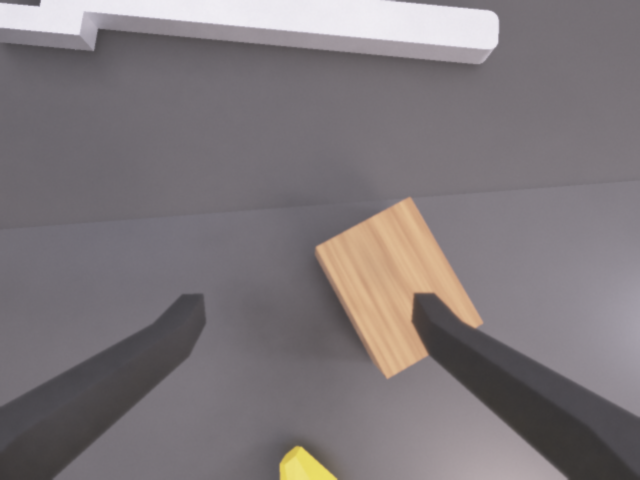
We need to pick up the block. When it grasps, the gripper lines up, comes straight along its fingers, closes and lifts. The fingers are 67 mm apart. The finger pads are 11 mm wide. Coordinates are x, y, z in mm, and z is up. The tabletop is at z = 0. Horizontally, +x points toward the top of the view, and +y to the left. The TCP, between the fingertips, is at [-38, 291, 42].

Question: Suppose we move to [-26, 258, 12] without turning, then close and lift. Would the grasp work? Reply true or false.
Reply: true

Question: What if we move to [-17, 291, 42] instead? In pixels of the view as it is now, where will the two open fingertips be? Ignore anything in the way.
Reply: [207, 242] and [410, 241]

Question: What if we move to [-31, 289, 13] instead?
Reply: [232, 287] and [398, 286]

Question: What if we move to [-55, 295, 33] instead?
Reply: [199, 356] and [396, 354]

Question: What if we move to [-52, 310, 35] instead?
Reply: [153, 350] and [353, 348]

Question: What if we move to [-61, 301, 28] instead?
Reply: [185, 374] and [376, 372]

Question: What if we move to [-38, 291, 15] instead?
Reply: [223, 305] and [394, 304]

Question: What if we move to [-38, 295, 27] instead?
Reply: [206, 306] and [392, 305]
